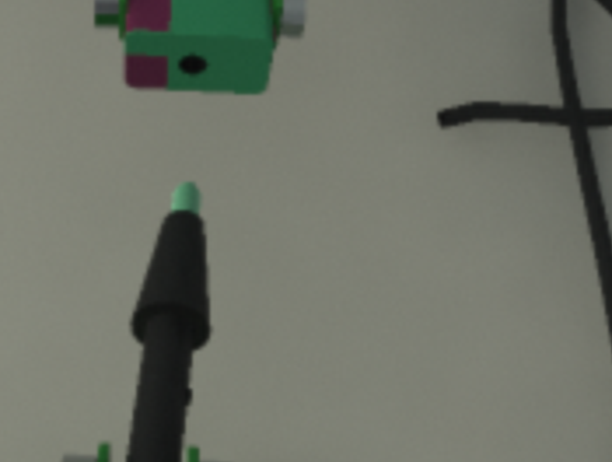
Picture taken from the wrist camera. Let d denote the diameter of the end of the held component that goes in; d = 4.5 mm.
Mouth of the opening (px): [192, 64]
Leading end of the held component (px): [188, 187]
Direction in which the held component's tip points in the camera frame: [0.08, -0.65, 0.76]
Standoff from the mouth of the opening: 22 mm
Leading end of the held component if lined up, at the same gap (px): [190, 169]
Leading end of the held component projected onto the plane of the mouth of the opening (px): [191, 83]
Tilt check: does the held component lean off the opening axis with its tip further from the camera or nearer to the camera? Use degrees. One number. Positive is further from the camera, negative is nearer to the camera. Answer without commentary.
13
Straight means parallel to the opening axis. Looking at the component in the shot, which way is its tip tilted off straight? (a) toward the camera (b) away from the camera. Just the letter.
b
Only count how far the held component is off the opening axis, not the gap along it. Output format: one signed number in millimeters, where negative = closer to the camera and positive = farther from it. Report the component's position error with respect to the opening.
5
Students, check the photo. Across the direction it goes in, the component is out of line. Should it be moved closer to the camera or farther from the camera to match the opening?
Closer
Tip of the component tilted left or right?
Right
